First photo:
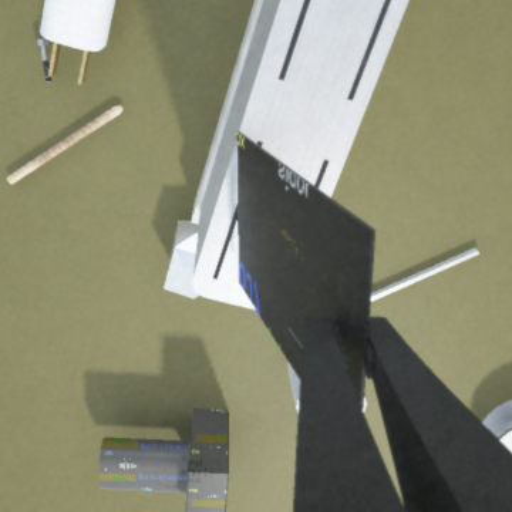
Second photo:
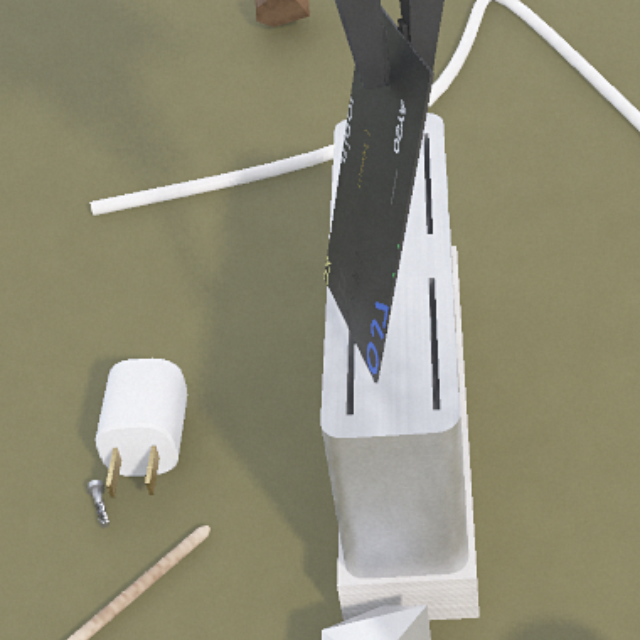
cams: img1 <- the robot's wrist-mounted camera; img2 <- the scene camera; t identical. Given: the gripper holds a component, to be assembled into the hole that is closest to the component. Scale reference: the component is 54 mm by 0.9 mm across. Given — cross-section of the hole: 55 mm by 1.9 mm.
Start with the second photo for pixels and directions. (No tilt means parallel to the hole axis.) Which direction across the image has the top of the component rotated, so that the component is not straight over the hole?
Right
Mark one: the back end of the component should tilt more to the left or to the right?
left
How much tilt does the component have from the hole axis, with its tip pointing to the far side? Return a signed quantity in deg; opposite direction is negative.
-8
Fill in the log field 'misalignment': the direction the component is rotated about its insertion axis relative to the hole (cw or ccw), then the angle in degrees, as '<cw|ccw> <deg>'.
ccw 16
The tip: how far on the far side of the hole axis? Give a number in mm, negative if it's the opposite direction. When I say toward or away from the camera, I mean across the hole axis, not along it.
3.4
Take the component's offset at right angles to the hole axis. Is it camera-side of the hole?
No.
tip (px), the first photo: [238, 209]
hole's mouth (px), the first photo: [236, 213]
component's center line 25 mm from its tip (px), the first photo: [263, 238]
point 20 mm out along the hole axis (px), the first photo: [237, 242]
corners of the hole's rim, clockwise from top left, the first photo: [257, 141], [262, 143], [217, 279], [212, 277]
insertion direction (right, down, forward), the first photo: [0.00, -0.37, 0.93]
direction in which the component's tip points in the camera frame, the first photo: [-0.27, -0.27, 0.92]
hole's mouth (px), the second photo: [351, 345]
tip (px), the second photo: [349, 327]
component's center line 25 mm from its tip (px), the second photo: [362, 249]
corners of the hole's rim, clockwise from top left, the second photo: [349, 284], [356, 283], [353, 413], [346, 414]
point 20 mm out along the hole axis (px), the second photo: [343, 290]
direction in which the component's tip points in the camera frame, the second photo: [-0.16, 0.81, 0.57]
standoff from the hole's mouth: 3.6 mm
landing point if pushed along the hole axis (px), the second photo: [350, 337]
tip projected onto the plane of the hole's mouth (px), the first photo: [238, 205]
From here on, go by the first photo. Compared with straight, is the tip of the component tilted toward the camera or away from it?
The tip is tilted 5° away from the camera.
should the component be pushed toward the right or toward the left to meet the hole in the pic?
toward the left
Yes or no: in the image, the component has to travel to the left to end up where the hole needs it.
Yes
